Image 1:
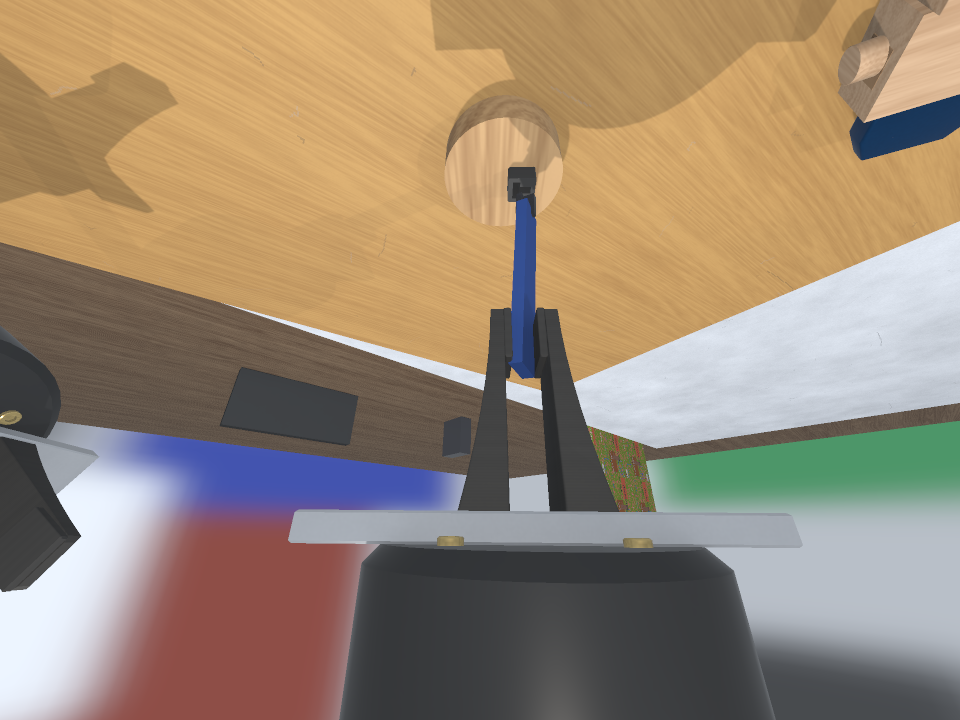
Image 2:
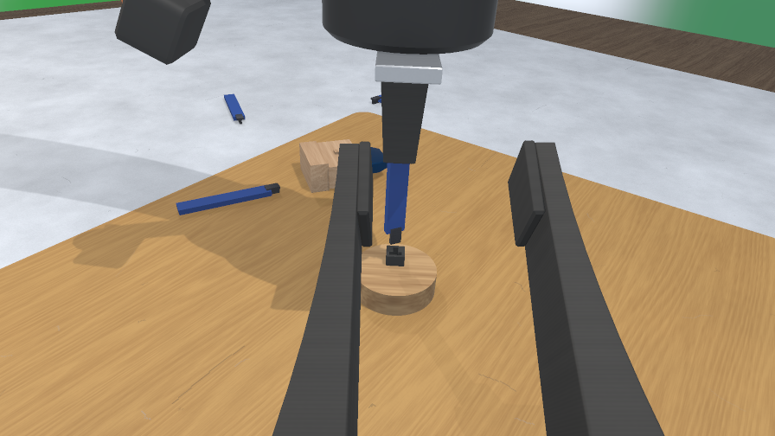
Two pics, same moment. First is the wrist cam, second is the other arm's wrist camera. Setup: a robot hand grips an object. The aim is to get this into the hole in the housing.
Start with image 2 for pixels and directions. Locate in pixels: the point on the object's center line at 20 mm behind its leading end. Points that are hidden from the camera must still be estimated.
[395, 211]
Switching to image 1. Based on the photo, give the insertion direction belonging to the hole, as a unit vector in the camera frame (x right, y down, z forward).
[0.01, -0.89, 0.46]
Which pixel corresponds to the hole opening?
[521, 190]
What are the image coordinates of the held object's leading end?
[527, 197]
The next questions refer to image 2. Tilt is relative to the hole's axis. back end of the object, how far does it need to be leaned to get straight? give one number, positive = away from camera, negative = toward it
+4°
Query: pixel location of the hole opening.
[395, 251]
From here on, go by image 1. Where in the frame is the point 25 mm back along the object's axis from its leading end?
[525, 248]
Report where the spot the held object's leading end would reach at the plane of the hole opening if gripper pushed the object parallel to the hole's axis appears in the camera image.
[526, 186]
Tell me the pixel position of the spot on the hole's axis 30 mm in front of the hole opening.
[525, 249]
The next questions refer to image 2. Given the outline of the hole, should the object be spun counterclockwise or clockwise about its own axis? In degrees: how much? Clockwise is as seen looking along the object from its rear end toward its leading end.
24° clockwise
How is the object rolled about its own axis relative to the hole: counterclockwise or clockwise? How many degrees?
24° counterclockwise
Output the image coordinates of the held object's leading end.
[393, 240]
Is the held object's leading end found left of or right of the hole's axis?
left
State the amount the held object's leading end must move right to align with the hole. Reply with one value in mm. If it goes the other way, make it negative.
1.6
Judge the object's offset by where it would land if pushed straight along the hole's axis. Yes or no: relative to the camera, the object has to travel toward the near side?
Yes
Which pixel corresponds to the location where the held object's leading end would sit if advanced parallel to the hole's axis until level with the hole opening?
[392, 249]
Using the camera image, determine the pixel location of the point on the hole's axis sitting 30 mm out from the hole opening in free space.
[398, 205]
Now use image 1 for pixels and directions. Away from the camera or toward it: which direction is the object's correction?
Away from the camera.
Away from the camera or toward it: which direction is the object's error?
Toward the camera.
